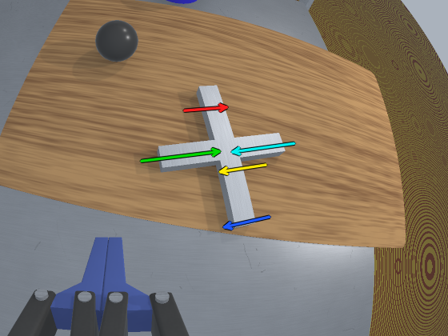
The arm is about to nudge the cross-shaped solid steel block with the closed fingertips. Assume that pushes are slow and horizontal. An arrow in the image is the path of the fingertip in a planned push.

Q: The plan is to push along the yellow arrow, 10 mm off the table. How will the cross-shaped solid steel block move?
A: It slides, and turns clockwise by about 20° (seen from above).
